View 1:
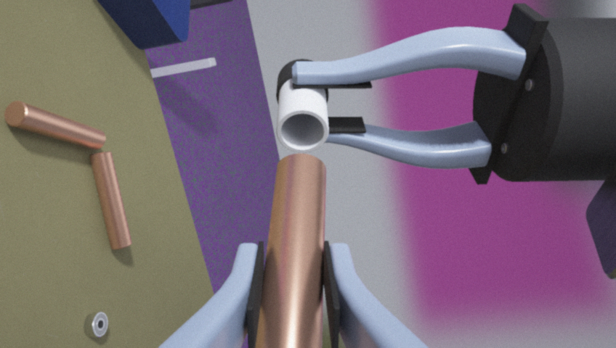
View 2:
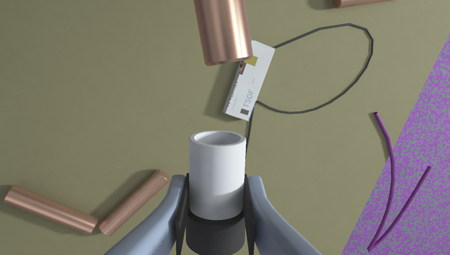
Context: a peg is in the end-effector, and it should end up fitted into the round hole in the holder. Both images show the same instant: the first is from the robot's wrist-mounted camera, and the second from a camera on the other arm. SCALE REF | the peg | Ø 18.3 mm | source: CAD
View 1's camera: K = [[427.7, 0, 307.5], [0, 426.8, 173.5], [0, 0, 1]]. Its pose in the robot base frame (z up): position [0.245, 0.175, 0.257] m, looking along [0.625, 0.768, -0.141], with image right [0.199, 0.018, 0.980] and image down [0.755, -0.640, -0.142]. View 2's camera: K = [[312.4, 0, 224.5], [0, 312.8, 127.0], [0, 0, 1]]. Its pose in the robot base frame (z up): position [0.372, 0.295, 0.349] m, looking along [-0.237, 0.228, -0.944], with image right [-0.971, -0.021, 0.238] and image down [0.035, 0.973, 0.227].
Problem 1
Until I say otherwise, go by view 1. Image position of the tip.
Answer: [301, 167]

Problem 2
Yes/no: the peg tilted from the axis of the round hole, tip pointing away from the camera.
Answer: No

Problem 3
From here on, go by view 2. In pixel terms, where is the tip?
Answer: [229, 62]

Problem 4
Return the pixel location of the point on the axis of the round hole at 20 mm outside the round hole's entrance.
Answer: [218, 87]

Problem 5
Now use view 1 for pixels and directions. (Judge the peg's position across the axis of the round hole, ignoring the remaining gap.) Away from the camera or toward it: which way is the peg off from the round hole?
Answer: toward

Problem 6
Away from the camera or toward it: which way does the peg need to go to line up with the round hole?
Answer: away

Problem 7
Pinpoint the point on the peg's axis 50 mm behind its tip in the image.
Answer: [292, 296]

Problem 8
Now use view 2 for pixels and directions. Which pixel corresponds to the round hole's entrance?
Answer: [217, 137]

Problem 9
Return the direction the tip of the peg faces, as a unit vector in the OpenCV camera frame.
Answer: [0.17, 0.96, 0.20]

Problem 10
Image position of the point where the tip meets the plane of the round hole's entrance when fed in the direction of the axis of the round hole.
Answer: [227, 137]

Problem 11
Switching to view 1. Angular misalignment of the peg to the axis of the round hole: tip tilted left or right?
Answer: Right

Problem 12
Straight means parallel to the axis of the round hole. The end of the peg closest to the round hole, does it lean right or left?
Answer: It leans right.

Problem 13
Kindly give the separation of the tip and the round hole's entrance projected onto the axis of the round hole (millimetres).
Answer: 29.2 mm

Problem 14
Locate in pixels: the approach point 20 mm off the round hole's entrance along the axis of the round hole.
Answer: [302, 160]

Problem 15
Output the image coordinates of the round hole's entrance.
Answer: [302, 132]

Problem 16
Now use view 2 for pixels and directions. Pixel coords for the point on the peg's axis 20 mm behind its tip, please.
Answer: [220, 6]

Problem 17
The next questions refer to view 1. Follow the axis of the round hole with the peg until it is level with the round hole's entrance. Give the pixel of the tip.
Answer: [301, 124]

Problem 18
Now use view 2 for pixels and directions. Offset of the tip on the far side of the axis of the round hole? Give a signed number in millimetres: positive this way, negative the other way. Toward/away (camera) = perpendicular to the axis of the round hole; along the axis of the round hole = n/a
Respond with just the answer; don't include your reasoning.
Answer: 0.5
